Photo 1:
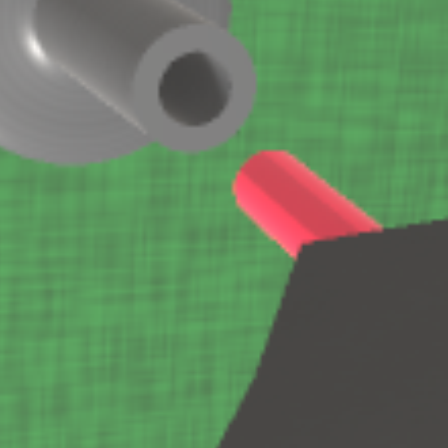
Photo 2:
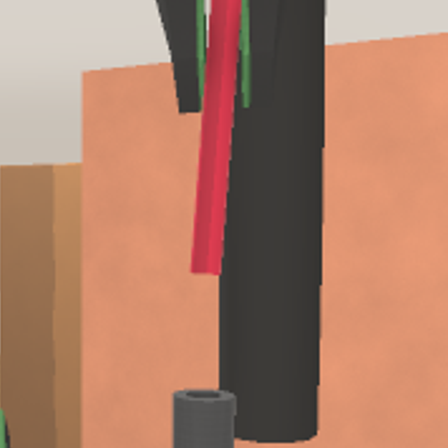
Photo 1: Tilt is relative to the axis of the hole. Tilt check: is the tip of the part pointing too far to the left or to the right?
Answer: right
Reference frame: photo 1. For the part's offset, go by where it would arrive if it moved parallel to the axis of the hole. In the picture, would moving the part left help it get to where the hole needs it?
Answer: No
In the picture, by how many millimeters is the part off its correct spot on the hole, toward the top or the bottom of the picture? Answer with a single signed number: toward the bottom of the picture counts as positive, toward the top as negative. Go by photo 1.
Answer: +1 mm
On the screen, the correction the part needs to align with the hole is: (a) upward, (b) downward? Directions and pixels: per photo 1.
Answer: (a) upward
